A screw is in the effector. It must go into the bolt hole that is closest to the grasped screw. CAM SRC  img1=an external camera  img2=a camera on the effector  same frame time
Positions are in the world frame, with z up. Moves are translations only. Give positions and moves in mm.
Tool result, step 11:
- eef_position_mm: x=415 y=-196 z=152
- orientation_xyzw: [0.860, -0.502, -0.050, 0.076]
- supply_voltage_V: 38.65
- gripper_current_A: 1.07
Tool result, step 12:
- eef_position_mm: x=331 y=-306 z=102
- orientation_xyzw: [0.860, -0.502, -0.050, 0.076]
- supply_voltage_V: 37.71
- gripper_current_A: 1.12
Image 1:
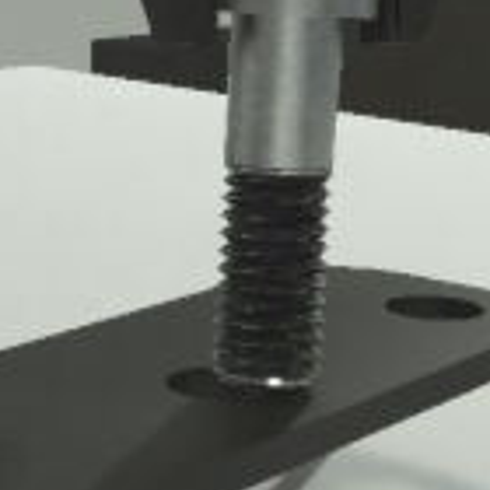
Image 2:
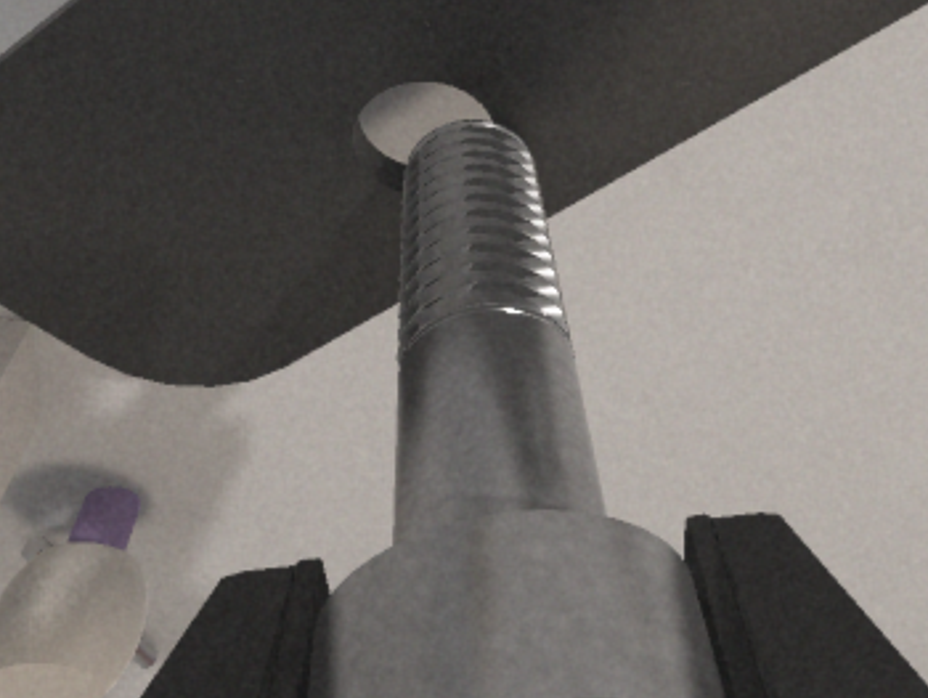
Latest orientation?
[0.860, -0.502, -0.050, 0.076]
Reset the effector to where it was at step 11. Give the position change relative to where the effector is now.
x=84 y=110 z=50
